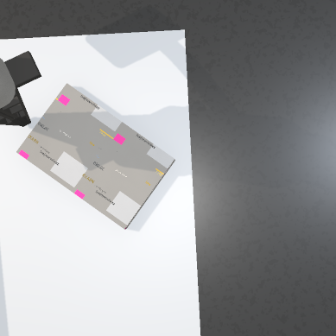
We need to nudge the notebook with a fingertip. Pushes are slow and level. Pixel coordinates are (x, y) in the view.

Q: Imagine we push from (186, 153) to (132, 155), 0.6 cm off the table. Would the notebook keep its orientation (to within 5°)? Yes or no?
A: No
